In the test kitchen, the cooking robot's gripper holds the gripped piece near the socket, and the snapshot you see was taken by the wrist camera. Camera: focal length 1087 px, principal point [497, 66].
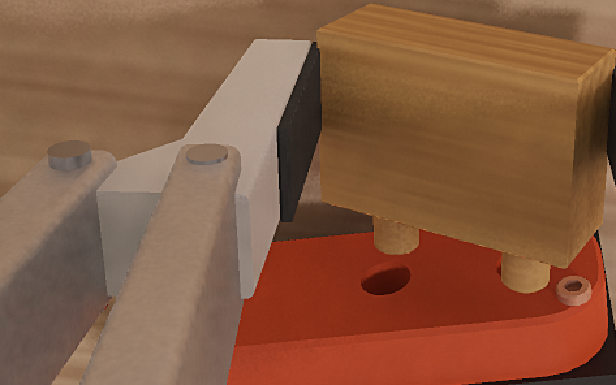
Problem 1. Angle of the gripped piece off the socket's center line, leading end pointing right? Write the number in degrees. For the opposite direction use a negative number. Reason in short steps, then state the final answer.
Leading end at [459, 263]
30 mm back along its center line: [463, 88]
If it were straight, that would be at [433, 100]
The difference has a component of 31.6 px right
At about 6.8 px/mm, that's 31.6 / 6.8 = 4.6 mm
Its tail end leans asin(4.6 / 30) = 9° that way, so its leading end points left
Answer: -9
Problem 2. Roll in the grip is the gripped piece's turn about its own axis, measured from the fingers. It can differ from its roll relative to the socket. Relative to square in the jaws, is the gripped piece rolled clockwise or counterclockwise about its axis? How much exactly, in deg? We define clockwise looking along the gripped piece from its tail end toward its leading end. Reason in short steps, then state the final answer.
Across its leading end, its midline runs from [377, 239] to [546, 288]
Square in the fingers, that would run from [364, 261] to [553, 265]
So it's rolled about 27° clockwise
Answer: 27 degrees clockwise
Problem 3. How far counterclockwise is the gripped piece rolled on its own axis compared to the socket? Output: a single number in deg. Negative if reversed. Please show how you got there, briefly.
Across its leading end, its midline runs from [377, 239] to [546, 288]
Matched to the socket, that would run from [364, 261] to [553, 265]
So it's rolled about 27° clockwise
Answer: -27
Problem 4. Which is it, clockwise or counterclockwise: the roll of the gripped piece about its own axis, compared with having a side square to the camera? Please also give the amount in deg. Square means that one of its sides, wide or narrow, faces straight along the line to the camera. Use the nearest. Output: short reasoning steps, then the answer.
Across its leading end, its midline runs from [377, 239] to [546, 288]
Square to the camera, that would run from [364, 261] to [553, 265]
So it's rolled about 27° clockwise
Answer: 27 degrees clockwise
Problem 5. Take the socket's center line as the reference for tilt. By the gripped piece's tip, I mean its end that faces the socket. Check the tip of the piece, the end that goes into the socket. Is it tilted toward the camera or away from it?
Toward the camera
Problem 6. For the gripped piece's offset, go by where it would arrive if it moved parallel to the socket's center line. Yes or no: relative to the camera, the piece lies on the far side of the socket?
No
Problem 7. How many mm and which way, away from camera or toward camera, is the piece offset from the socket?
7.4 mm toward the camera.
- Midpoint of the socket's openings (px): [453, 271]
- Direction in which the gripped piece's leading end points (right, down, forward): [-0.03, 0.93, 0.36]
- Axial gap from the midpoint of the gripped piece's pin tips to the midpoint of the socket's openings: 7.3 mm
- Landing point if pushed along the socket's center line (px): [464, 298]
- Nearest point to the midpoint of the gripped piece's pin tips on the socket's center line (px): [447, 236]
